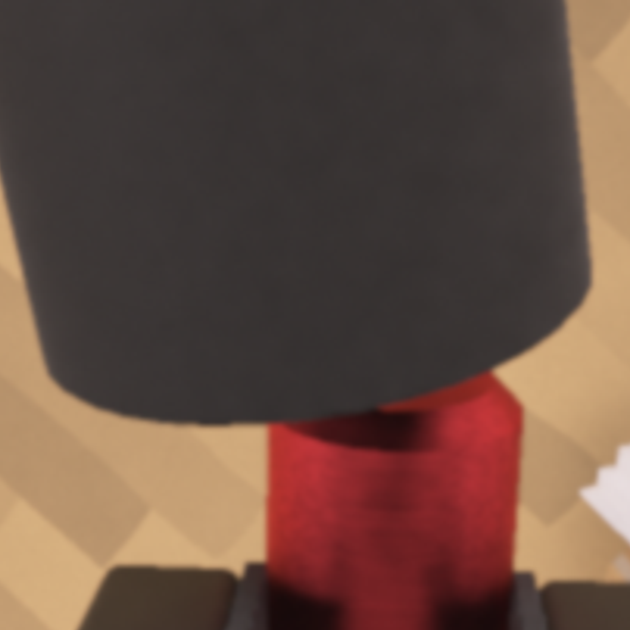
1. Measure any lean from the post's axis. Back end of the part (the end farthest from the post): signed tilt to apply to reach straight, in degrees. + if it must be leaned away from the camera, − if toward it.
3°
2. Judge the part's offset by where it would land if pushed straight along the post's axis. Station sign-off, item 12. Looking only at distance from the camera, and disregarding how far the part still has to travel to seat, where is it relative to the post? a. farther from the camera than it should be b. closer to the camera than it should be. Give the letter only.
b
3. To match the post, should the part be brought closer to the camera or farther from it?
Farther
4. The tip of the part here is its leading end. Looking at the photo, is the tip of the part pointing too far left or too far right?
It's pointing too far right.
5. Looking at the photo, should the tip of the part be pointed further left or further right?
It should be pointed further left.
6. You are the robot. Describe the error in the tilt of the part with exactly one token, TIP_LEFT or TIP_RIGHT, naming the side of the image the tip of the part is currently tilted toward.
TIP_RIGHT
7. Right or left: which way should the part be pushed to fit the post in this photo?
It should be pushed to the right.
